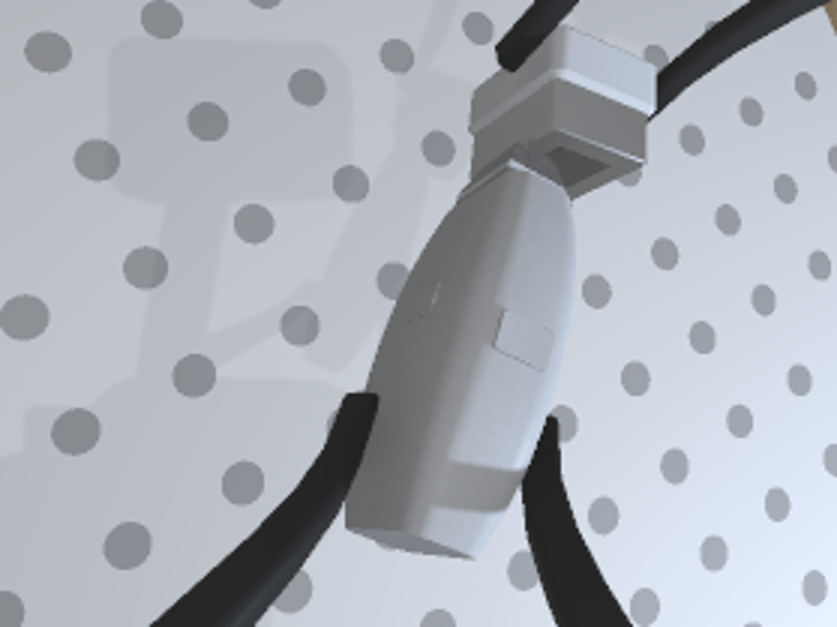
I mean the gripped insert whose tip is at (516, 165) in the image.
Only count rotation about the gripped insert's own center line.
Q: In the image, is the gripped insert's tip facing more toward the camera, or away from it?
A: Away
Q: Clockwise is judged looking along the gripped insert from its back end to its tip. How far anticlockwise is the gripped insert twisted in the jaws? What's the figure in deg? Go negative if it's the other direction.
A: -29
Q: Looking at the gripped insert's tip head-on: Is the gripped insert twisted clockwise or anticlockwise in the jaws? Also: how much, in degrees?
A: 29° anticlockwise
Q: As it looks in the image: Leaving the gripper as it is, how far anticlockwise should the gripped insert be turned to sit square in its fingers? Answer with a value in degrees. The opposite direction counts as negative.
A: 29
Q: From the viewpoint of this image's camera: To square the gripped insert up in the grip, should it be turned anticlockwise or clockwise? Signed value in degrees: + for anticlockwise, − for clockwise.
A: 29
